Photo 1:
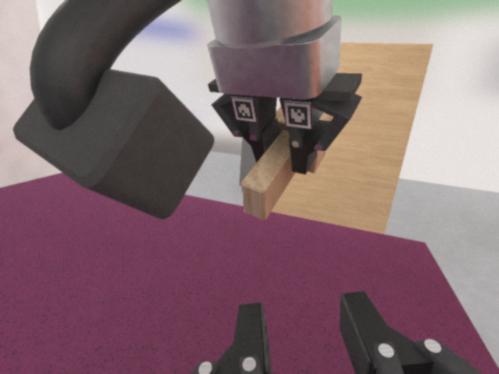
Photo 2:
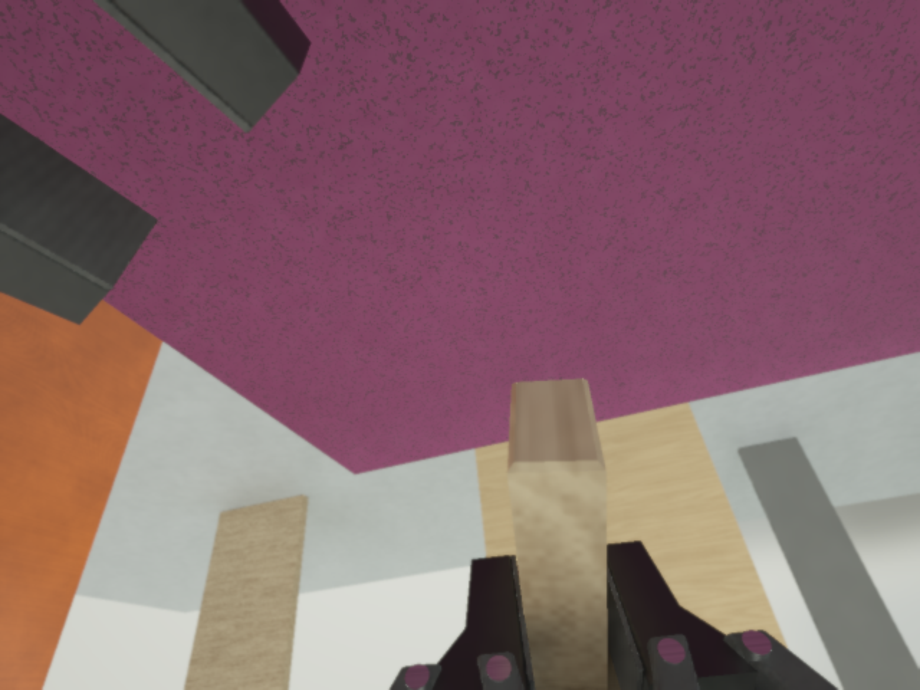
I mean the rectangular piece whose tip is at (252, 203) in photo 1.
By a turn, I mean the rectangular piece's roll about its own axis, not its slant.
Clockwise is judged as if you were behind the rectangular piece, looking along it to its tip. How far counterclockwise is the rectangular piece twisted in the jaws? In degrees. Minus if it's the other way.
8
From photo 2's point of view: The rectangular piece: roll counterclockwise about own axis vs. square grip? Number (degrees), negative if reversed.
-8
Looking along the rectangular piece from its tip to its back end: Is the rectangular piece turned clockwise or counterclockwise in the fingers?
clockwise
